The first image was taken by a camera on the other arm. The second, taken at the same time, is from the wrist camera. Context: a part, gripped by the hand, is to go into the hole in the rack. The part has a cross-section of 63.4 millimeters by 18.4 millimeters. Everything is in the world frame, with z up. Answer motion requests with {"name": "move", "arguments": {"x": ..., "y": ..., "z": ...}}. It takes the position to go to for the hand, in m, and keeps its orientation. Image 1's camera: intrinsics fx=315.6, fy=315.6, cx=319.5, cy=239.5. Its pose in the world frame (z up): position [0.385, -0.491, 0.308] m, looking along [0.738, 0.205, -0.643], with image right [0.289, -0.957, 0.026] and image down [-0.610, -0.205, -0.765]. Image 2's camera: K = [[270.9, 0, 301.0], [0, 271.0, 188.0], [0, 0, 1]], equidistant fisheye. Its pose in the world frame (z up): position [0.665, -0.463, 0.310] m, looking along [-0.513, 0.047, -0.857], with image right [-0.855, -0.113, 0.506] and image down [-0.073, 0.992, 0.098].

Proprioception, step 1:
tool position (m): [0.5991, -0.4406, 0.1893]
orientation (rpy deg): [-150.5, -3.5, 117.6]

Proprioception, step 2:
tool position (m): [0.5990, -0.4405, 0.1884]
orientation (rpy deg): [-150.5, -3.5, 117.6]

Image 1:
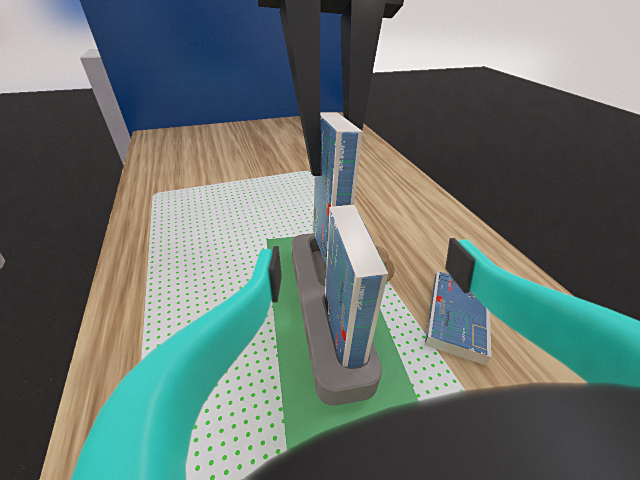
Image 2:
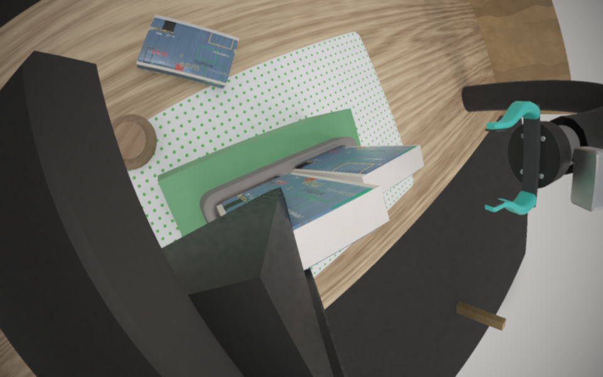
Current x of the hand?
0.5990
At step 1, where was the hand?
[0.5991, -0.4406, 0.1893]
